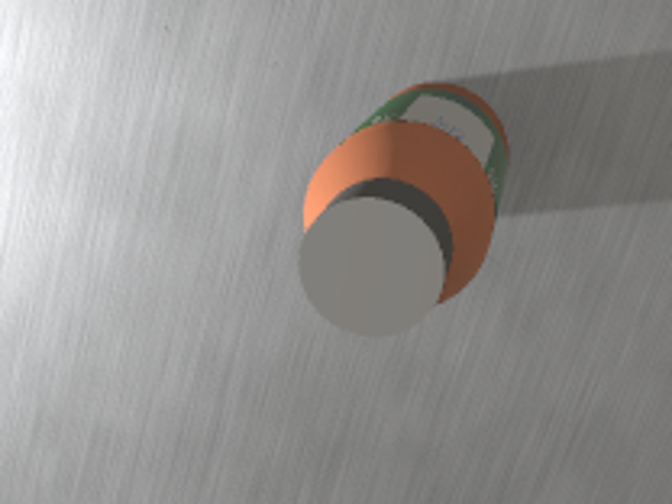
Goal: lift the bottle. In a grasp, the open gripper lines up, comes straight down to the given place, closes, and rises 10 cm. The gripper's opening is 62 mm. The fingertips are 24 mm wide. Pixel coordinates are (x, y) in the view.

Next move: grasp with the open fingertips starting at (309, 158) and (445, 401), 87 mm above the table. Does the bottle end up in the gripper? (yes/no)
yes
